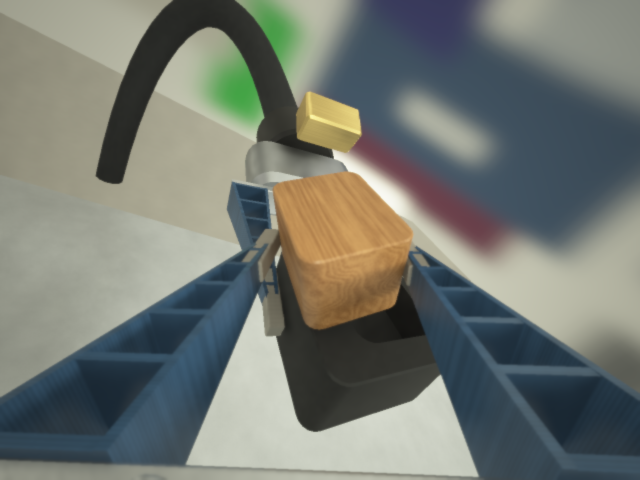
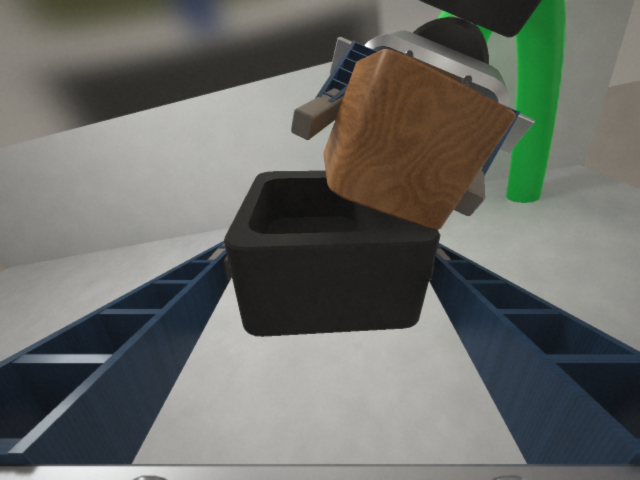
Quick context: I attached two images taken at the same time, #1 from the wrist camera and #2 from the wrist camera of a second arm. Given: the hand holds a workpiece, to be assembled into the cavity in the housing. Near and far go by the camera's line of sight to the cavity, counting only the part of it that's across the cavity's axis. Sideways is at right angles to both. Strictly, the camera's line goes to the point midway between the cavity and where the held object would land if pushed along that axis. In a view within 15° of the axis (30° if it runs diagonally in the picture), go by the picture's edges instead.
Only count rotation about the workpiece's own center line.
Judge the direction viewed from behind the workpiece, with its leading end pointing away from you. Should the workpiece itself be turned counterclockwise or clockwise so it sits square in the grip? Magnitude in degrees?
21° clockwise
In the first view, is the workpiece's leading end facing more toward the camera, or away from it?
Away
